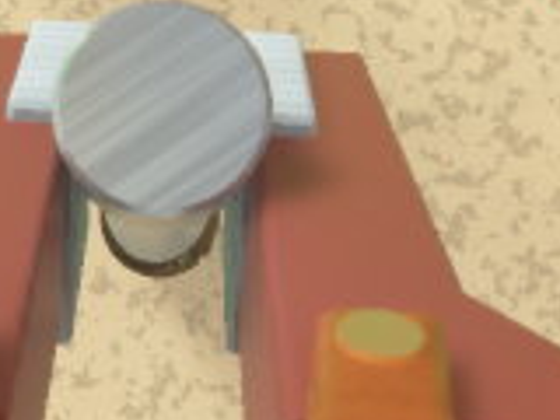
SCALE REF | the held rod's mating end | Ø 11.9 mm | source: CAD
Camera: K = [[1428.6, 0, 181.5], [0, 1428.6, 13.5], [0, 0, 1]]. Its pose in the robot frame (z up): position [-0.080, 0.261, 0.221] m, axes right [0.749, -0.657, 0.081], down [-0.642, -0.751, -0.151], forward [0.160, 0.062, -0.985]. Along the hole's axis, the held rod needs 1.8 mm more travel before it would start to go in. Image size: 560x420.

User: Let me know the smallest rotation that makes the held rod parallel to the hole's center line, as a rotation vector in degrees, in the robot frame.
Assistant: [5, 0, 0]

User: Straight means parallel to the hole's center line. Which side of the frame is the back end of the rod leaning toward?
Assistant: Left

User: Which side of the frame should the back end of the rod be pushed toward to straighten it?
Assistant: Right

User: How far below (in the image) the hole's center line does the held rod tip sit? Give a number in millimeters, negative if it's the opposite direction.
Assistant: -0.5

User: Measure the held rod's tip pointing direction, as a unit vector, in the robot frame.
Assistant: [0.00, -0.09, -1.00]

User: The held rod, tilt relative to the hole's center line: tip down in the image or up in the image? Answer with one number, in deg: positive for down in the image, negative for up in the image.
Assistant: 4

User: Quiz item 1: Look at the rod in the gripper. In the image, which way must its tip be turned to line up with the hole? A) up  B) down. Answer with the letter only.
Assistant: A

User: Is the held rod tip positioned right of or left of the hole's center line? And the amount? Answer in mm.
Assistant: 0.6 mm left

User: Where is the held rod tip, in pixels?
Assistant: [156, 212]

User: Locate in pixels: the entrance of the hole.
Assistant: [160, 217]

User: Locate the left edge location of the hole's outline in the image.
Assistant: [99, 217]

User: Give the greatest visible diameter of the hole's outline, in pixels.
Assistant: 121

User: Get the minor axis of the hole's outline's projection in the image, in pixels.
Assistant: 119

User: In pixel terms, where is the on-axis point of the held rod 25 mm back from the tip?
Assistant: [157, 192]

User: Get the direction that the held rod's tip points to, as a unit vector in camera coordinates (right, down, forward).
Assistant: [-0.02, 0.22, 0.98]

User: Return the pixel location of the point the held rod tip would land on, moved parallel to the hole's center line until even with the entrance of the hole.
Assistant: [155, 213]

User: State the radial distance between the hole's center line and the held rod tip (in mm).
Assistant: 0.8
